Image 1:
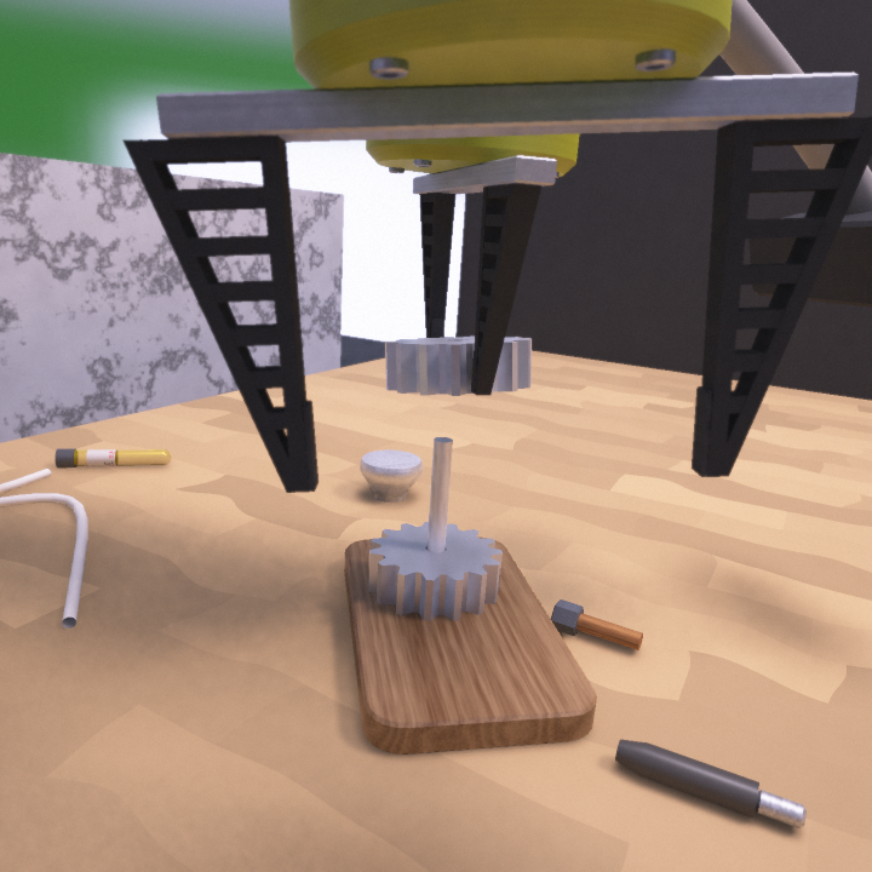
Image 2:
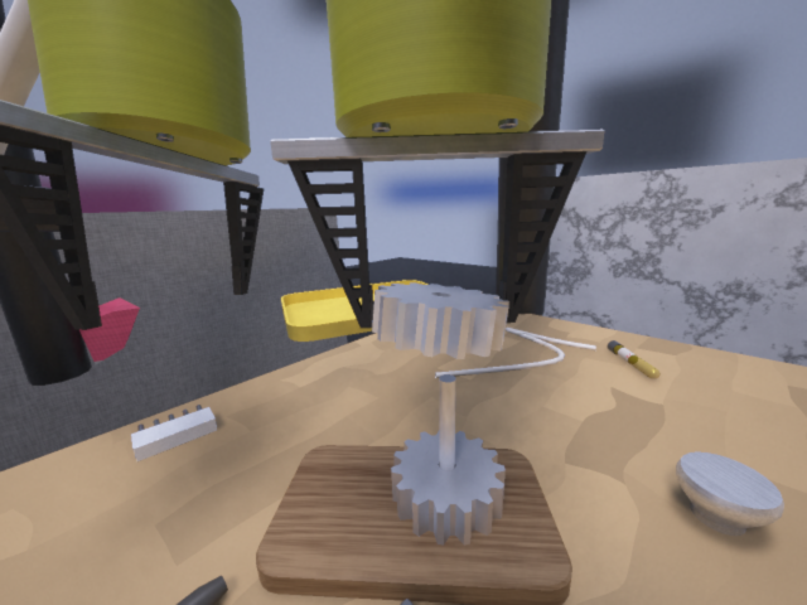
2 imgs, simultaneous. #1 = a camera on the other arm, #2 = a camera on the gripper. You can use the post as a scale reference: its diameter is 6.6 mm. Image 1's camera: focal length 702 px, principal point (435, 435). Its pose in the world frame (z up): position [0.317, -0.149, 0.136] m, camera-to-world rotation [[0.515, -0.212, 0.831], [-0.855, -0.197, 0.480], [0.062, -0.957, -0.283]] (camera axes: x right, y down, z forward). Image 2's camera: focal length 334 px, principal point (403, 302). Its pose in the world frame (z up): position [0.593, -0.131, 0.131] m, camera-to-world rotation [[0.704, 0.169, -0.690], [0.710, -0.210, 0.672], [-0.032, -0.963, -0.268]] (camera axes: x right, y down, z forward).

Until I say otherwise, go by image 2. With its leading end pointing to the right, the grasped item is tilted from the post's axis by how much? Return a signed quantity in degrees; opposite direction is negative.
-6

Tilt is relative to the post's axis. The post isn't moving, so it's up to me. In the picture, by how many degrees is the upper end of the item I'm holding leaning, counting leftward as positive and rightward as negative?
-6°

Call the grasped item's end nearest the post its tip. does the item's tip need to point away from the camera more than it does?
yes

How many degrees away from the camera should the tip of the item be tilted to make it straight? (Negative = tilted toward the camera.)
4°

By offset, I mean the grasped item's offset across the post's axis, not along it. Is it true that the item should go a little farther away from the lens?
Yes

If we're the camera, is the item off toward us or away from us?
toward us

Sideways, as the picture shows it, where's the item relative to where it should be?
Too far left

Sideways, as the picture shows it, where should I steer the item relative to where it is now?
Further right

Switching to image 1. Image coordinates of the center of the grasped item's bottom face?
(458, 386)

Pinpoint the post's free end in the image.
(443, 439)

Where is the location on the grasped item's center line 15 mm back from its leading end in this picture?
(457, 340)

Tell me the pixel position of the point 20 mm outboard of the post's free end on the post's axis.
(447, 382)

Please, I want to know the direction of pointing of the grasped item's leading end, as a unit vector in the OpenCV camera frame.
[0.02, 0.98, 0.19]

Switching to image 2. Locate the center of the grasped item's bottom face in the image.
(436, 334)

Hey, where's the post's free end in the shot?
(447, 378)

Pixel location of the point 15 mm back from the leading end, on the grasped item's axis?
(441, 294)

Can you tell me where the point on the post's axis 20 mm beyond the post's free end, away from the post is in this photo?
(447, 330)

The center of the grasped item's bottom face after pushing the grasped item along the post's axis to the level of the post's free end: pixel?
(437, 382)

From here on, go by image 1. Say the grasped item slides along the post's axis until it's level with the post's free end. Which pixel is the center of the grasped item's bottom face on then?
(454, 443)
